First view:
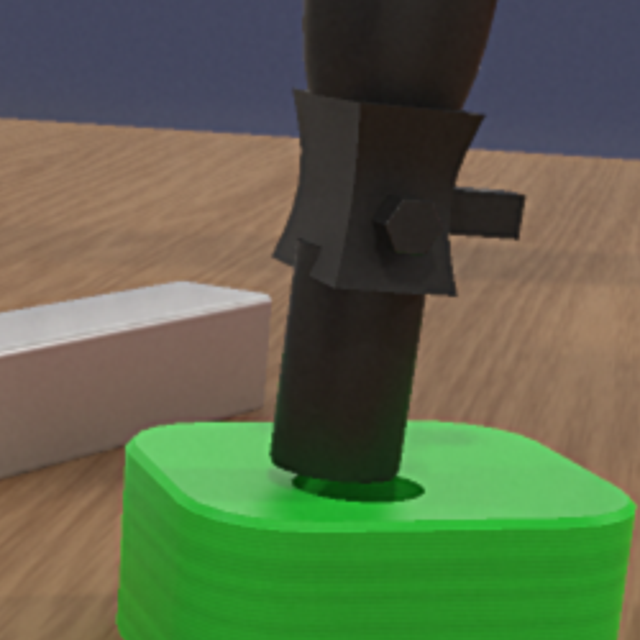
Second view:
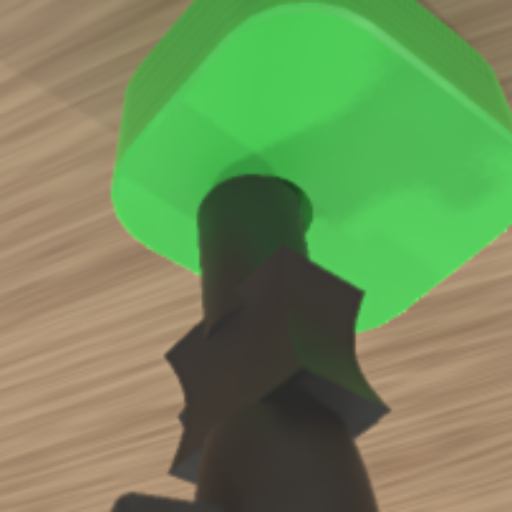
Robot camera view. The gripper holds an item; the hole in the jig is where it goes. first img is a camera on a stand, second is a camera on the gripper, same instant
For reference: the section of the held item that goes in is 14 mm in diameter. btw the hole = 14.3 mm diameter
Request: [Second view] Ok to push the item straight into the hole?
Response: No. Tilt the item's tail end 3° left, pivoting on its leading end. Move the item 1.7 mm right and 2.2 mm farther from the camera. Then guide it straight in.
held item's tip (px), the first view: [333, 468]
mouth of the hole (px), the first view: [357, 485]
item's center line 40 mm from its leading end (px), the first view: [388, 78]
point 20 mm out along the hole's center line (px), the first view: [375, 297]
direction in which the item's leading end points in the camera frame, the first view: [-0.09, 0.94, 0.33]
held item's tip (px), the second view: [248, 212]
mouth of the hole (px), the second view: [261, 216]
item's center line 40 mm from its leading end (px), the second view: [278, 460]
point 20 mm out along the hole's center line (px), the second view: [266, 320]
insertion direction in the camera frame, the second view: [-0.04, -0.77, 0.63]
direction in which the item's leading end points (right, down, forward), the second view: [-0.10, -0.79, 0.61]
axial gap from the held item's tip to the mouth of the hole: 1.8 mm
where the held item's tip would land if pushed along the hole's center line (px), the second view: [248, 204]
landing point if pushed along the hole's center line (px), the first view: [332, 484]
